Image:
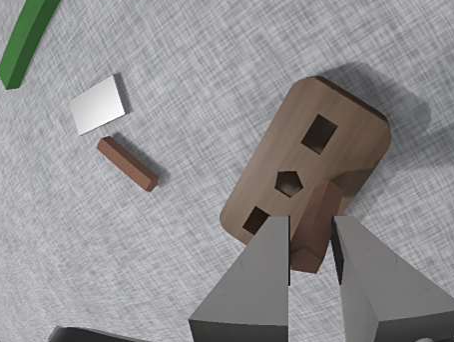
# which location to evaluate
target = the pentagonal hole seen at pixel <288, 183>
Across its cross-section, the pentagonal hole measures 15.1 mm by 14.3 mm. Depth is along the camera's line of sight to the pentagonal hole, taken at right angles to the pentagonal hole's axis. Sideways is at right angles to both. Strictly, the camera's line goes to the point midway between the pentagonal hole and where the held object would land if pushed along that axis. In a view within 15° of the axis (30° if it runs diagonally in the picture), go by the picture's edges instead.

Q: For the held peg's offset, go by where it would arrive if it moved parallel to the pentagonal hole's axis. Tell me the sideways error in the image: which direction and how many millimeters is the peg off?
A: Right, 19.3 mm
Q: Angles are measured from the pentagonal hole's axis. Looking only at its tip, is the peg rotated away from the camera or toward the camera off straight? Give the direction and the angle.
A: Toward the camera, 6.5°
